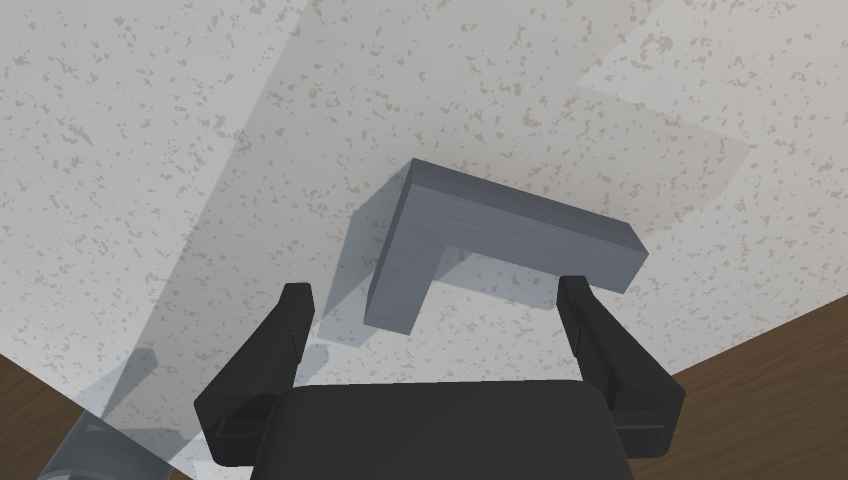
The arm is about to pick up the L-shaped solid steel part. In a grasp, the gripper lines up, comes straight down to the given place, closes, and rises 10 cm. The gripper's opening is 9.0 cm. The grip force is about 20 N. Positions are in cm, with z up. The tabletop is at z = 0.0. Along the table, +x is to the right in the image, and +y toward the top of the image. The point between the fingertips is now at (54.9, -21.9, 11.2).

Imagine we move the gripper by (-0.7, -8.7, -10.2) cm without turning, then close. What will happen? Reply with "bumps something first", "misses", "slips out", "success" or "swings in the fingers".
slips out

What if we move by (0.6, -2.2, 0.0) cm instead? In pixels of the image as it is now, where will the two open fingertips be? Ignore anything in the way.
(334, 342) and (565, 337)

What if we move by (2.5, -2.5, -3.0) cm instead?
(388, 302) and (593, 297)

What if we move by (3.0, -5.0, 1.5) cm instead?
(396, 421) and (626, 416)

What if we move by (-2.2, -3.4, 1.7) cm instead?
(257, 397) and (496, 392)

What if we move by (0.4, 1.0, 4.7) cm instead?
(294, 371) and (611, 363)

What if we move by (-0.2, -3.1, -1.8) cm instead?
(323, 330) and (533, 325)

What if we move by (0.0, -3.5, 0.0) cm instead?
(322, 367) and (546, 362)

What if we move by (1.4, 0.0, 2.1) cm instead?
(342, 335) and (611, 329)
